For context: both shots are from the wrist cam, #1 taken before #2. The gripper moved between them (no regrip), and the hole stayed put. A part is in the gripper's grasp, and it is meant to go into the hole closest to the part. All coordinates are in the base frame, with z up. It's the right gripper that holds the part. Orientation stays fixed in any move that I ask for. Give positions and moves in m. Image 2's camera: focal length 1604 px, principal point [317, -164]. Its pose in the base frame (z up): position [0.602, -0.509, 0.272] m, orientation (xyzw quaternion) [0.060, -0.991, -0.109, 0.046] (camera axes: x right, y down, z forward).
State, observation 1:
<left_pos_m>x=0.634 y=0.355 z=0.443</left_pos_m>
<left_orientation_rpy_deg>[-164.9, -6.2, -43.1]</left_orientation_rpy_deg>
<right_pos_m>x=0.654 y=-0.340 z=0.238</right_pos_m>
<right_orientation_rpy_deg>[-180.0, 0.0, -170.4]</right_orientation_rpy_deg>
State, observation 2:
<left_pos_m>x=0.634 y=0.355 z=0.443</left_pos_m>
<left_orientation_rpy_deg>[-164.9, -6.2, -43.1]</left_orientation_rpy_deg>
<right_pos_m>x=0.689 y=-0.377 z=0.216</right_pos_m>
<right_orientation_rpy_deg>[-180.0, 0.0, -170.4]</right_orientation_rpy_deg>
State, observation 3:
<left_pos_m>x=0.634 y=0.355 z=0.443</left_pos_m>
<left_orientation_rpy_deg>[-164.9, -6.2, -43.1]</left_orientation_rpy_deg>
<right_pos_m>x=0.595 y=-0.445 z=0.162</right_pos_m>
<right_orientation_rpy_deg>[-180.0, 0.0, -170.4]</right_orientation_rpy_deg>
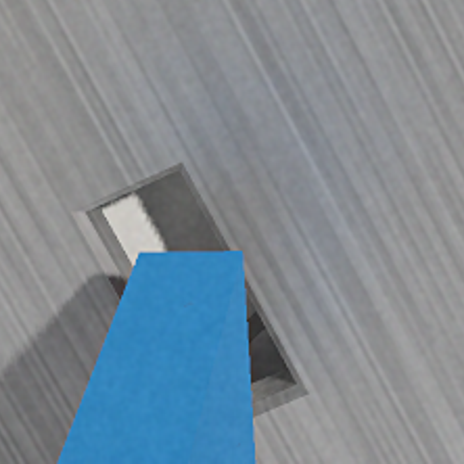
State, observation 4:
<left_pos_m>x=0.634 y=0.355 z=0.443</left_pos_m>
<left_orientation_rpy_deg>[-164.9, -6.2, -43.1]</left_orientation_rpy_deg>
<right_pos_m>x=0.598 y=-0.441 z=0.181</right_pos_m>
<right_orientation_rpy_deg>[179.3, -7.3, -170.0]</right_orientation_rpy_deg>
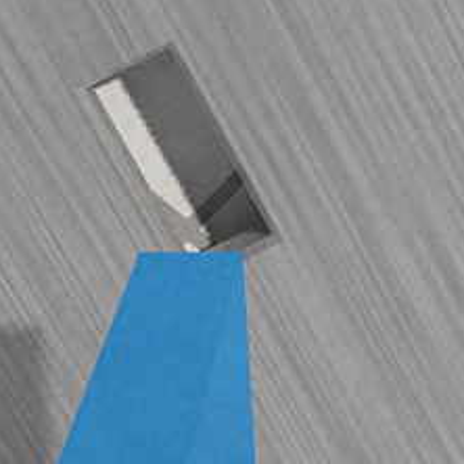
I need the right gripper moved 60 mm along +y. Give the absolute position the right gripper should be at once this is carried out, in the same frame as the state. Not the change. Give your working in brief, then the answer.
Now at x=0.598 y=-0.441 z=0.181
Move by x=0.000 y=0.060 z=0.000
x: 0.598 + 0.000 = 0.598
y: -0.441 + 0.060 = -0.381
z: 0.181 + 0.000 = 0.181
So: x=0.598 y=-0.381 z=0.181
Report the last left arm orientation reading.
[-164.9, -6.2, -43.1]
